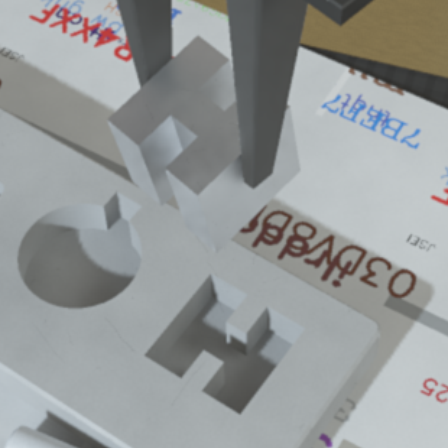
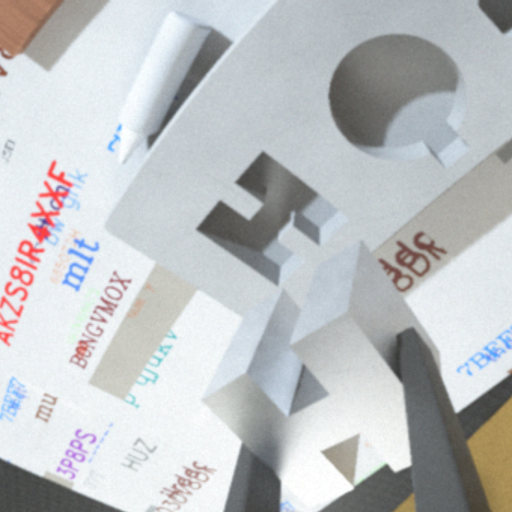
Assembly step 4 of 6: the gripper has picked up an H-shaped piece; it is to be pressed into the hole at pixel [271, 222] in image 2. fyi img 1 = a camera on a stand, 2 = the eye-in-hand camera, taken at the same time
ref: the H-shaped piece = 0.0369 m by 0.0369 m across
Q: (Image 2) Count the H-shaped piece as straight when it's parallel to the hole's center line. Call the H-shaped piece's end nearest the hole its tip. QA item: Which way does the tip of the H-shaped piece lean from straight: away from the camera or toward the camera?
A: The tip leans 7° away from the camera.

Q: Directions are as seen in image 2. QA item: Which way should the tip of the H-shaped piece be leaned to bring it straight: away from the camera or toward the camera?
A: The tip should be leaned 7° toward the camera.

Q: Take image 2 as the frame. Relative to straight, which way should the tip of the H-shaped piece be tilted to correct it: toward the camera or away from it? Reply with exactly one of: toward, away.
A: toward

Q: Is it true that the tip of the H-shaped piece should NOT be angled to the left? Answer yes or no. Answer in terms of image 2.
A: no

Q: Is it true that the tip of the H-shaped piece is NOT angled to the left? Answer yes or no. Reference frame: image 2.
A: yes

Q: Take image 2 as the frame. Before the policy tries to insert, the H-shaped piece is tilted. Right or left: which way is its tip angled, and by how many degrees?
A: Right, 8 degrees

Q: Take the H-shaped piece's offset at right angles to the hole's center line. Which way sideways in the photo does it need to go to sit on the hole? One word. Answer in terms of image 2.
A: left

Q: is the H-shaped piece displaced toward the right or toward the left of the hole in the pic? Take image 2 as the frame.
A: toward the right

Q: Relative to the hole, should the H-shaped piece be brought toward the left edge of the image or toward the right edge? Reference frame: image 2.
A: It should be brought toward the left edge.

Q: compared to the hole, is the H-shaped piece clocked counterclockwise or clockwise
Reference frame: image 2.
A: clockwise

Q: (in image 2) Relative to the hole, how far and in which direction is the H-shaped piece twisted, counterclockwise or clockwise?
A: It's twisted 11° clockwise.
